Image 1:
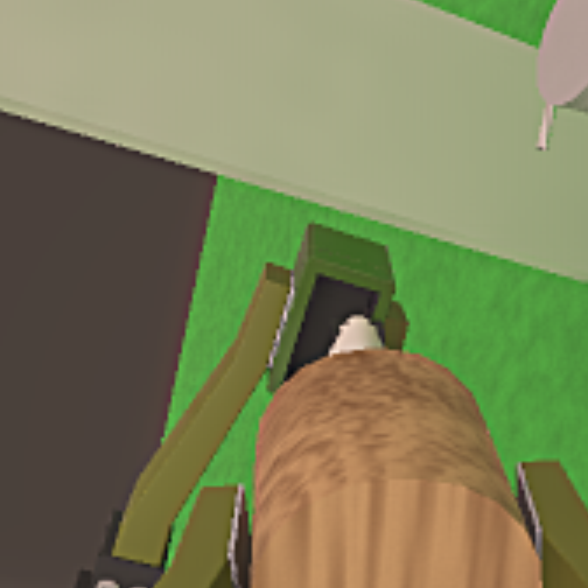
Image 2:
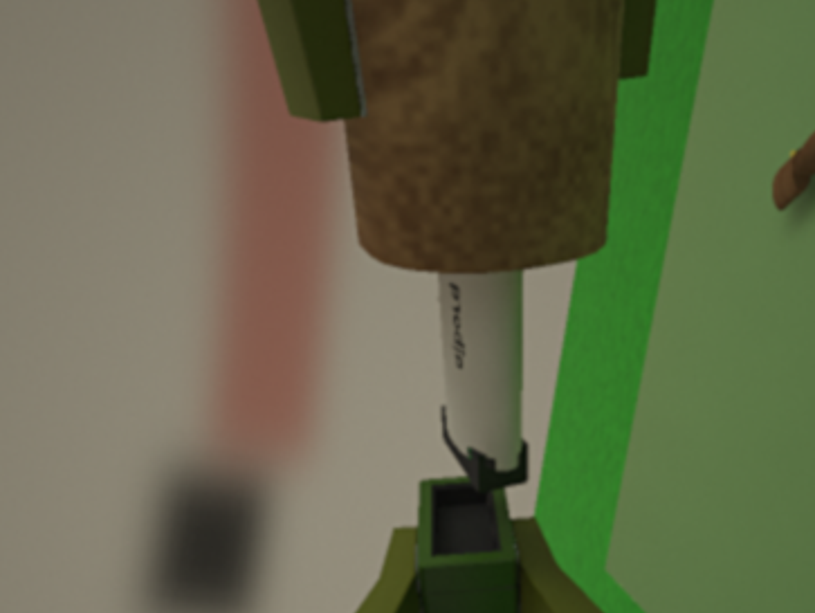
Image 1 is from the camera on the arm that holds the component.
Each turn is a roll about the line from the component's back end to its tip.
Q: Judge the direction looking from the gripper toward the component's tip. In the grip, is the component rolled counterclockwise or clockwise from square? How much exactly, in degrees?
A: 7 degrees clockwise

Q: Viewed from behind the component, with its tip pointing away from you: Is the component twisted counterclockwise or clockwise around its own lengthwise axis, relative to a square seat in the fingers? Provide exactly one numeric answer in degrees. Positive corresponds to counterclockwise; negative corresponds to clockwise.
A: -7
